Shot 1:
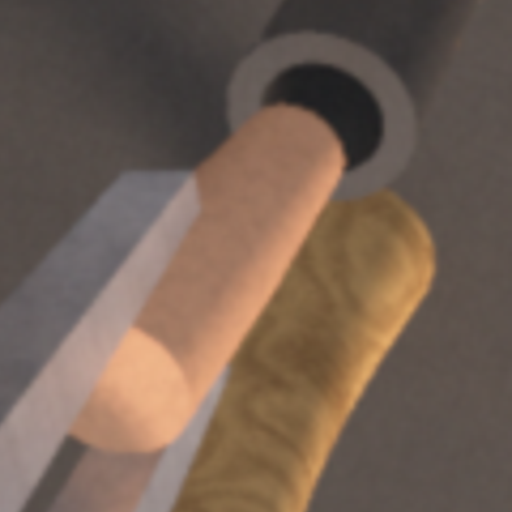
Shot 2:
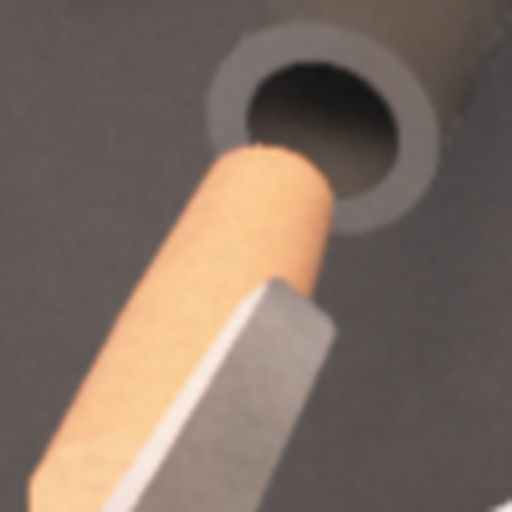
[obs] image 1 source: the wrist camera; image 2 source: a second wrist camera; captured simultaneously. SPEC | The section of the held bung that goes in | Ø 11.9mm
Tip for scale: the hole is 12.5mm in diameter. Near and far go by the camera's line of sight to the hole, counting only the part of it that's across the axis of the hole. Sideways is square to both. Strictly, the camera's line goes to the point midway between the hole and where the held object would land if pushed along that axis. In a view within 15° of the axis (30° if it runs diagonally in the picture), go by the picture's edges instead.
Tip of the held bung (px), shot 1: (291, 152)
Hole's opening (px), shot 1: (322, 118)
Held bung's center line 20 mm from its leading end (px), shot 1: (208, 259)
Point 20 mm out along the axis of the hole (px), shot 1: (266, 220)
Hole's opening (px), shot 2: (323, 131)
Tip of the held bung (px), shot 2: (269, 202)
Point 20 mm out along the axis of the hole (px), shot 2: (254, 242)
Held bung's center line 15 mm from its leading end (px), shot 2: (223, 307)
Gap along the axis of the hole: 11 mm
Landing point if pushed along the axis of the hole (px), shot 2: (305, 144)
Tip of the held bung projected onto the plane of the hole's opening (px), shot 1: (320, 100)
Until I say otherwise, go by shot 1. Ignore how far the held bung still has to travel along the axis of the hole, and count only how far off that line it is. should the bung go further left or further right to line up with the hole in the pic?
further right
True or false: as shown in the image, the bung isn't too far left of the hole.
False
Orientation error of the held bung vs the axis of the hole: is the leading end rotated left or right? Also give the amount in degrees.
5 deg right
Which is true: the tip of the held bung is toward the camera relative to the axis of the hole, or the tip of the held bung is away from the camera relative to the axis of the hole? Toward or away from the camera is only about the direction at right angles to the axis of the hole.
Toward
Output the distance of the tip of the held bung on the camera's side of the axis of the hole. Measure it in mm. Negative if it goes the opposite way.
+2
